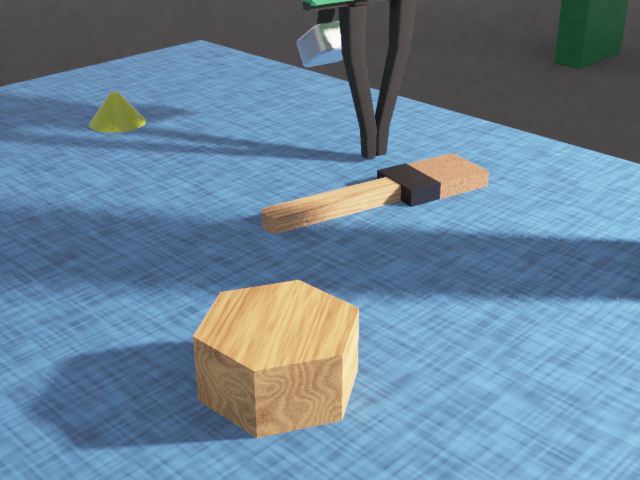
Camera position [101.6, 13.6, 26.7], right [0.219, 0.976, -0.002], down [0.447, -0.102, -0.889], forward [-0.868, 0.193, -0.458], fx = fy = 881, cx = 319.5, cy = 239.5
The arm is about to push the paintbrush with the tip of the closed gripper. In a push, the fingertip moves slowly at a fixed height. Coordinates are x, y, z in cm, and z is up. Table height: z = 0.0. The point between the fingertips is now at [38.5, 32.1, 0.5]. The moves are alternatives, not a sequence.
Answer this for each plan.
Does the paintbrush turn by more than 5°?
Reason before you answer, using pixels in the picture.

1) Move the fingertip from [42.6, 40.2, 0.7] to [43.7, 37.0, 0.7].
Center of mass: [392, 188]
Path: [488, 162] to [454, 171]
The line of the push goes through the center of mass.
That leaves almost no lever to turn it.
Answer: No.

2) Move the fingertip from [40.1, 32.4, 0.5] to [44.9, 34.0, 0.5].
Center of mass: [392, 188]
Path: [383, 161] to [422, 183]
Looking along the push, its line passes 2.6 cm left of the center of mass.
Pushing on the left turns it clockwise.
Answer: Yes.

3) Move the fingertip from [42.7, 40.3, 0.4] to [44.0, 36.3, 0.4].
Center of mass: [392, 188]
Path: [490, 165] to [447, 176]
The line of the push goes through the center of mass.
That leaves almost no lever to turn it.
Answer: No.

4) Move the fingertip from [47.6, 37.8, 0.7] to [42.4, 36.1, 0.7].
Center of mass: [392, 188]
Path: [484, 191] to [437, 166]
Looking along the push, its line passes 5.3 cm right of the center of mass.
Pushing on the right turns it counterclockwise.
Answer: Yes.

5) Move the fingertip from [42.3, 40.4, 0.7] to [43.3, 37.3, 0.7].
Center of mass: [392, 188]
Path: [489, 160] to [456, 168]
Looking along the push, its line passes 0.3 cm right of the center of mass.
That leaves almost no lever to turn it.
Answer: No.
